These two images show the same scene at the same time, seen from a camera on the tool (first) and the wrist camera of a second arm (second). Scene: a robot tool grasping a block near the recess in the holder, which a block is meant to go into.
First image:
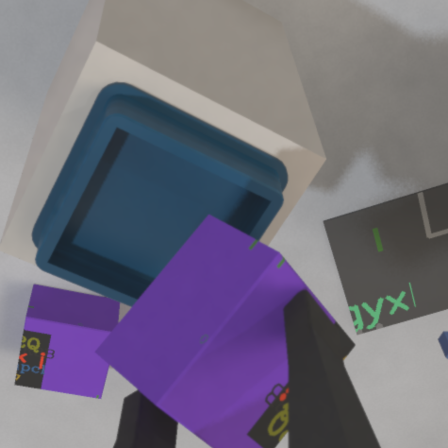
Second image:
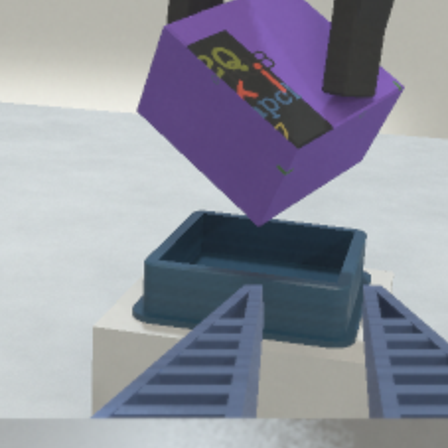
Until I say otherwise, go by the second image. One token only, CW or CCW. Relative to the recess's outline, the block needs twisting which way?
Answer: CCW
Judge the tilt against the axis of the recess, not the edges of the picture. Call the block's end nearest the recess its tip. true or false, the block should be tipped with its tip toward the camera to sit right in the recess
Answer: true
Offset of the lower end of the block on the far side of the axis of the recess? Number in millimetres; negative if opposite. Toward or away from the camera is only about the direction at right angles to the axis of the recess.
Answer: -9.4
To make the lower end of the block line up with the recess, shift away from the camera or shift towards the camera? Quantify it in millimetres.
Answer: Away, 9.4 mm
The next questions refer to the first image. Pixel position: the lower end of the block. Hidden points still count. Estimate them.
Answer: (197, 325)
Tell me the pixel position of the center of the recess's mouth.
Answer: (157, 232)
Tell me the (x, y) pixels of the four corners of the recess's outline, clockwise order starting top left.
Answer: (116, 127), (271, 201), (192, 322), (47, 262)
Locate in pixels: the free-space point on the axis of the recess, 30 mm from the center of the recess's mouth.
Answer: (155, 317)
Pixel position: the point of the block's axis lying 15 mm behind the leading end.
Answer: (245, 358)
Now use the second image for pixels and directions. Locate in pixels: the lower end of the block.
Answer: (253, 138)
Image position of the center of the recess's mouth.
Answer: (263, 244)
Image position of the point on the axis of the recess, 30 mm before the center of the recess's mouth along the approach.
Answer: (274, 101)
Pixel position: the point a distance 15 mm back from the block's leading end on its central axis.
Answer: (279, 80)
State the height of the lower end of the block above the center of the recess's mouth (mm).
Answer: 24.2 mm
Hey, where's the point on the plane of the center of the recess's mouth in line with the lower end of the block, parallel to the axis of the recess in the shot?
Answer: (245, 258)
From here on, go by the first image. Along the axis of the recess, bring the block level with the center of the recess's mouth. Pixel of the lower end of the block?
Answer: (195, 257)
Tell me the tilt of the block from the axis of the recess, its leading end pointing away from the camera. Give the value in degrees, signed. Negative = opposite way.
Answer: +8
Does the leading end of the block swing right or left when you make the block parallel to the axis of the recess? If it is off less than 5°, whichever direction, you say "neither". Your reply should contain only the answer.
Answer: Right
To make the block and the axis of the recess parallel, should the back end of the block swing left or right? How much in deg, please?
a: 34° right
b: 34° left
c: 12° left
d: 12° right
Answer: b
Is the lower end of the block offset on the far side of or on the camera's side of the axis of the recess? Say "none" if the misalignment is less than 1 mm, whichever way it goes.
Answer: Far side
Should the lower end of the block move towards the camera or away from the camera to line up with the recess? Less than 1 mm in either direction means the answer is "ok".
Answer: Towards
